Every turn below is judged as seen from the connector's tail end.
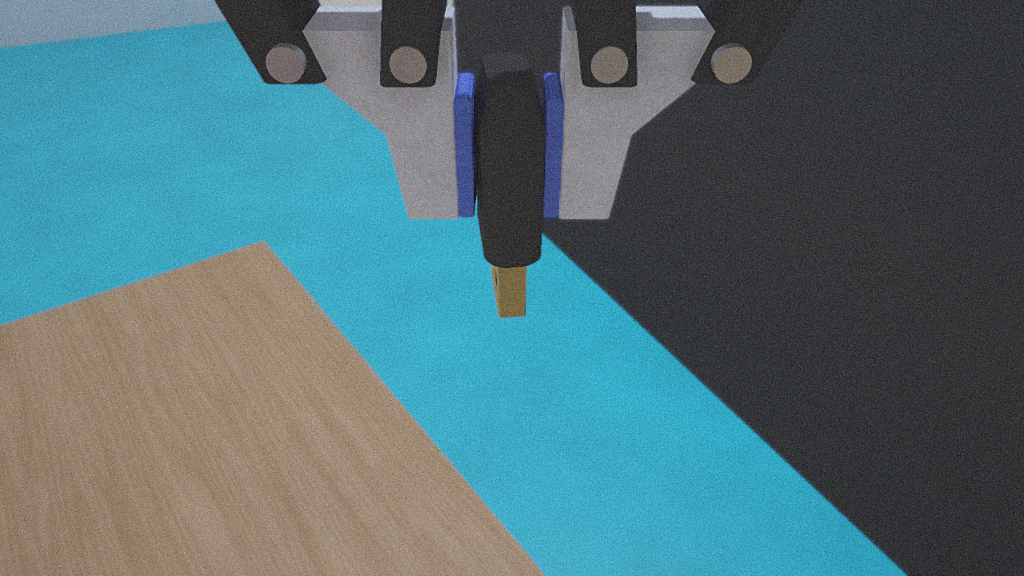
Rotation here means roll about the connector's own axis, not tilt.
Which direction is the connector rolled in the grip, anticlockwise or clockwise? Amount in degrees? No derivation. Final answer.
7° anticlockwise
